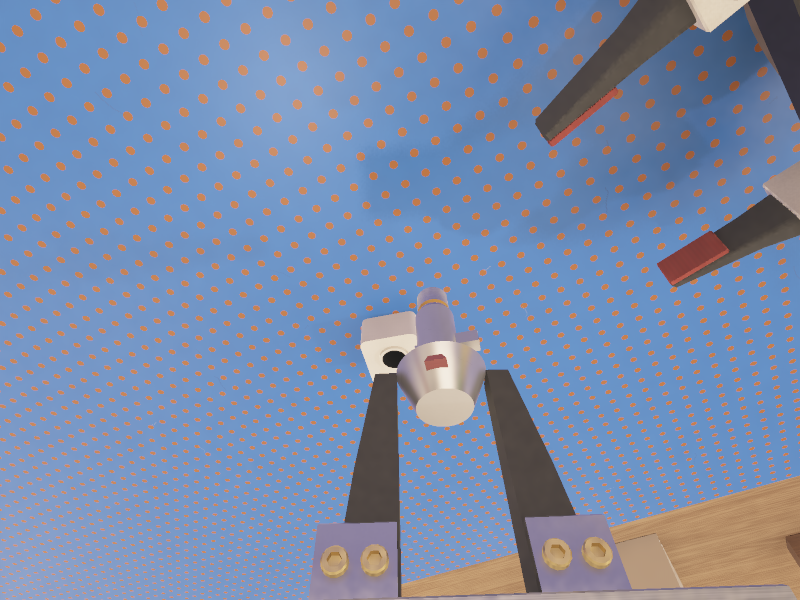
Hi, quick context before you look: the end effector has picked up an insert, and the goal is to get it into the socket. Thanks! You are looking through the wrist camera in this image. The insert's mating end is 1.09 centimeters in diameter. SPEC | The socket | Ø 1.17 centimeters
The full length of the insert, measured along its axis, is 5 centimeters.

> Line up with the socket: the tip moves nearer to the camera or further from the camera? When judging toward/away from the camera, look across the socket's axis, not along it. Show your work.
Tip at (431, 298), socket at (394, 359)
Gap along the axis ≈ 28.4 mm
Pushed straight in, it lands at (426, 256)
Its miss has a component of 100.3 px nearer to the camera
Scale that way ≈ 1.76 px/mm
Offset = 100.3 / 1.76 = 57.0 mm
Answer: Further
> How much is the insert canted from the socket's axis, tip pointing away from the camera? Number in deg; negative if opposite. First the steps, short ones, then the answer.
If it were straight, the insert would be seen about 37° from end-on
It's seen about 37° from end-on
Its rear end leans 37 - 37 = 0°
Answer: 0
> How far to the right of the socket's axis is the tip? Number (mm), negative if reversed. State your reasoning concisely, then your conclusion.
Tip at (431, 298), socket at (394, 359)
Gap along the axis ≈ 28.4 mm
Pushed straight in, it lands at (426, 256)
Its miss has a component of 37.7 px to the right
Scale that way ≈ 2.26 px/mm
Offset = 37.7 / 2.26 = 16.7 mm
Answer: 16.7
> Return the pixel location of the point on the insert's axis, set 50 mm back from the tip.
(445, 407)
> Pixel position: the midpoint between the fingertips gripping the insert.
(440, 378)
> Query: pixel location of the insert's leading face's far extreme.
(432, 309)
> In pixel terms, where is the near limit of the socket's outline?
(393, 350)
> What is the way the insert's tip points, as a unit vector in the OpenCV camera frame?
[-0.02, -0.61, 0.80]
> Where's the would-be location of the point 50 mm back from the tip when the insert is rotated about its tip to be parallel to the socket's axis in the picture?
(445, 407)
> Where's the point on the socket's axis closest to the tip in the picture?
(395, 405)
